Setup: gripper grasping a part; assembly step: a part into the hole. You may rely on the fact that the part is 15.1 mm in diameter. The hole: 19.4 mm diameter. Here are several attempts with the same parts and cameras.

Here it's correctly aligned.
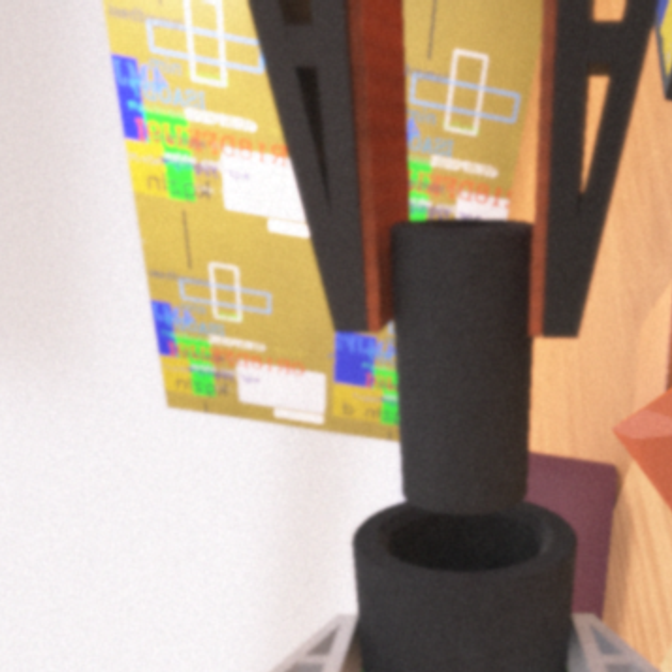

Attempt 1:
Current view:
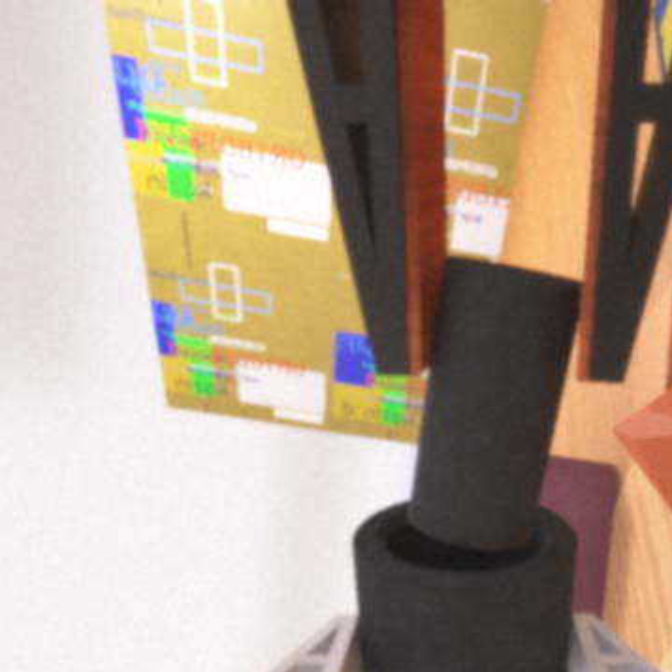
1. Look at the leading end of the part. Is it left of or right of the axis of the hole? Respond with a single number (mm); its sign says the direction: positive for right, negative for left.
0.7
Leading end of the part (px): [469, 525]
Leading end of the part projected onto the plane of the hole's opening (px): [469, 539]
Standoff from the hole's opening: 1.9 mm

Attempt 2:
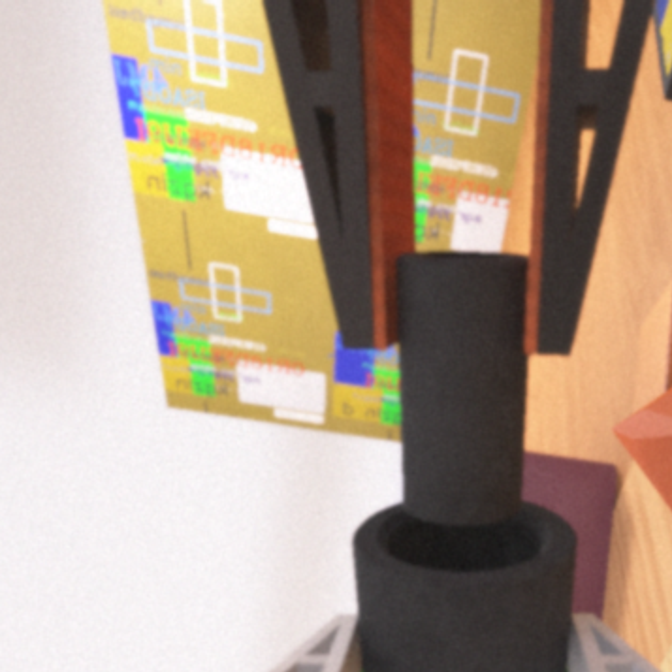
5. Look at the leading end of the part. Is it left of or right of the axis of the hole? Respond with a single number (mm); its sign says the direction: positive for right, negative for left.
-0.3
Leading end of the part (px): [462, 503]
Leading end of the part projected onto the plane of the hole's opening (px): [462, 519]
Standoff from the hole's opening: 2.0 mm

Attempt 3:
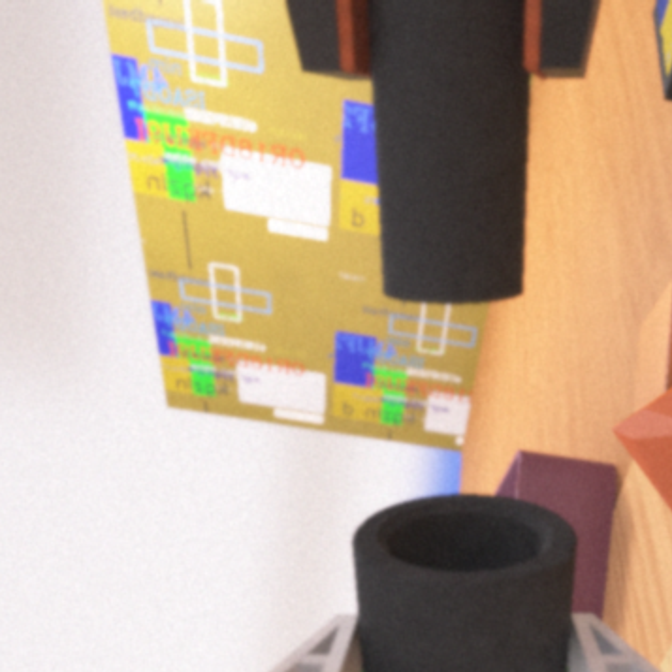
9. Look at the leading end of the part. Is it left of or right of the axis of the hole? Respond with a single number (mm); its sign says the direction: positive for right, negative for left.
-1.1
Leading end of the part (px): [453, 291]
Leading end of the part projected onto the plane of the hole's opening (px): [455, 526]
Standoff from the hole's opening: 27.0 mm

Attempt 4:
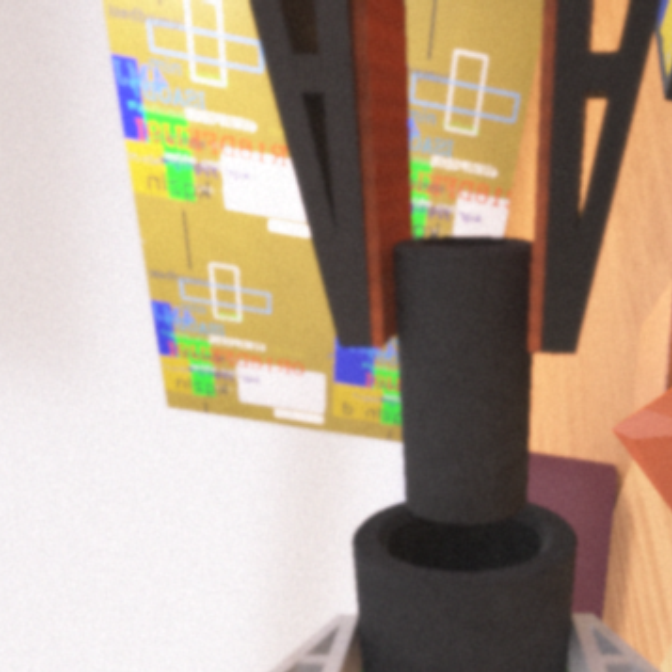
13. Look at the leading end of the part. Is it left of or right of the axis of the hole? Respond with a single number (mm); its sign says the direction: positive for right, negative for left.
0.2
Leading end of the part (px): [466, 499]
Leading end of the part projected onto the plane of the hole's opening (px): [466, 527]
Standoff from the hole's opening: 3.6 mm

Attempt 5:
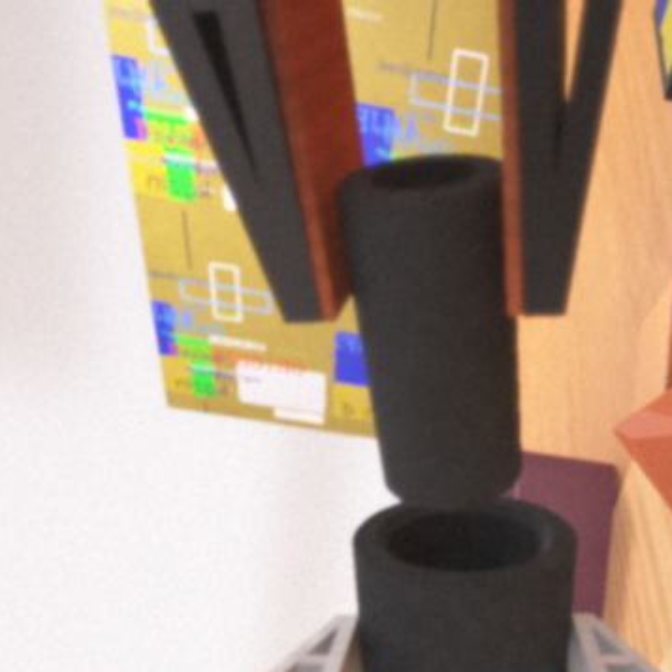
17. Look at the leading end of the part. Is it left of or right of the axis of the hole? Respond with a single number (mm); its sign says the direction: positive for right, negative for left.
-1.4
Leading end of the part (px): [452, 470]
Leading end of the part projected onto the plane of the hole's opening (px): [453, 561]
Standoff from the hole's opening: 10.7 mm

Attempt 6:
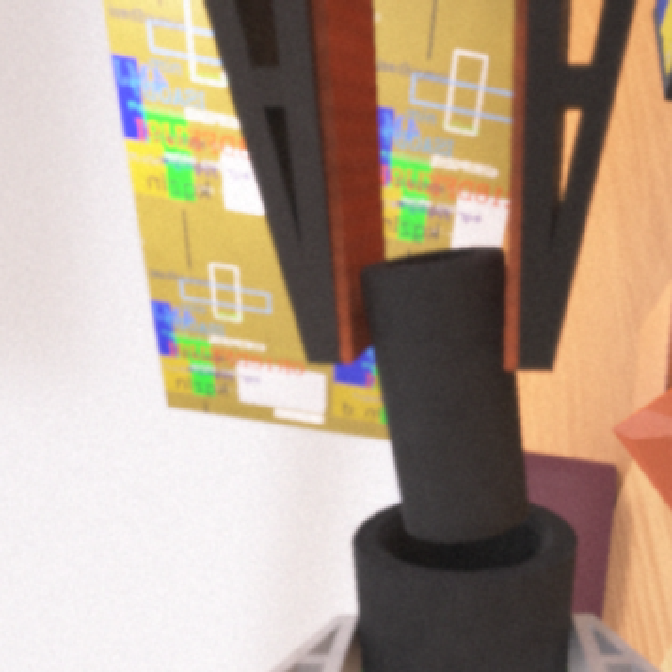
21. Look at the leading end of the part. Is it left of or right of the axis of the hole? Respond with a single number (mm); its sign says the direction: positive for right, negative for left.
0.3
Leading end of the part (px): [466, 516]
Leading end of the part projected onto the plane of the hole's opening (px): [466, 537]
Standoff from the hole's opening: 2.8 mm

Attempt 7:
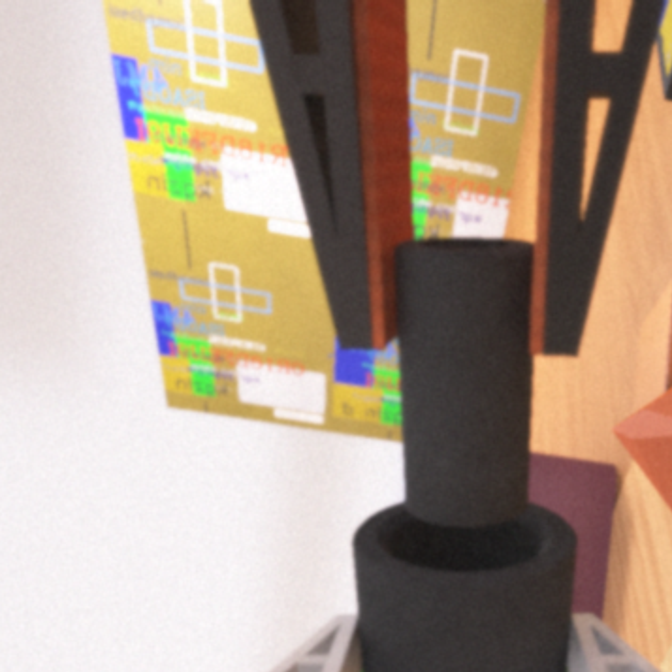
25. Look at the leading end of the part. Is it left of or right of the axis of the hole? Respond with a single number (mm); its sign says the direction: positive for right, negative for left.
0.2
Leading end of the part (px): [466, 502]
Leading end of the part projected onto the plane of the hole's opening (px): [466, 529]
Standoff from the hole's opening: 3.6 mm
